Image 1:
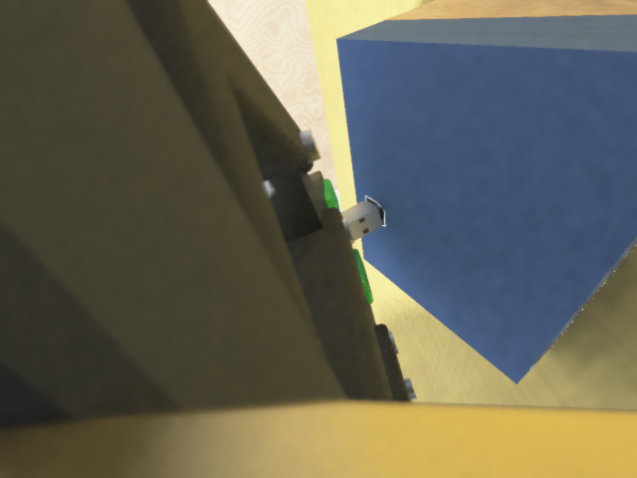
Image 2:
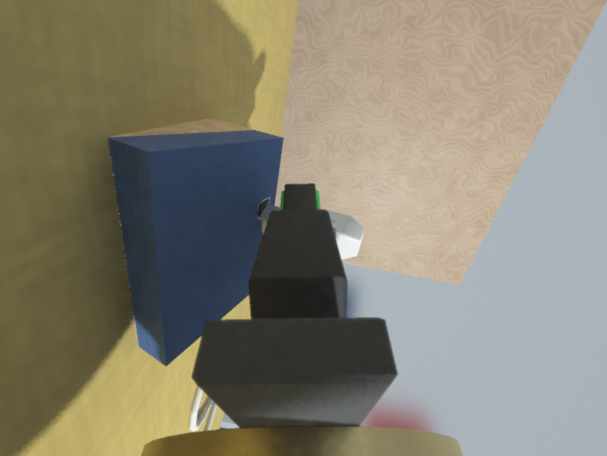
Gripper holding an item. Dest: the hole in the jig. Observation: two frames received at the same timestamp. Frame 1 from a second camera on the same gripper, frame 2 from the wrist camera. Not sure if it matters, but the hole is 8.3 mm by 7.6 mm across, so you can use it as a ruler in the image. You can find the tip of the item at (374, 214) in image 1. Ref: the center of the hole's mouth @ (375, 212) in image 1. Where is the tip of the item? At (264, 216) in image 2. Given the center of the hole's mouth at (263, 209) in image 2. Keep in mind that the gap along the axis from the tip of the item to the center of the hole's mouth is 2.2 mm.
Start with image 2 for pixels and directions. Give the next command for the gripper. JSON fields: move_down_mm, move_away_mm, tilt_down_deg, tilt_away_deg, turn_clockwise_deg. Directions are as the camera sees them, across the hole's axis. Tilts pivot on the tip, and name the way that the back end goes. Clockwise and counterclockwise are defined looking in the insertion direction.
{"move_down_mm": -2.7, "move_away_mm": 0.9, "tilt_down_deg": 6, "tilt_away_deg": -6, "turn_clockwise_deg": 21}
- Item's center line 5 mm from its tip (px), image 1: (360, 221)
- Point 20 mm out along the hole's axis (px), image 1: (323, 245)
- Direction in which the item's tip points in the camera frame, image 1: [0.87, -0.47, 0.17]
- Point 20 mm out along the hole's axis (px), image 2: (304, 224)
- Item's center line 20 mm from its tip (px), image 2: (308, 228)
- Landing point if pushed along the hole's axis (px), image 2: (260, 214)
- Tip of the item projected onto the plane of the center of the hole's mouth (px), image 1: (380, 210)
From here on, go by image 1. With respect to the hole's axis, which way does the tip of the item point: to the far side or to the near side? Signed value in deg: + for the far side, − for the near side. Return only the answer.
-7
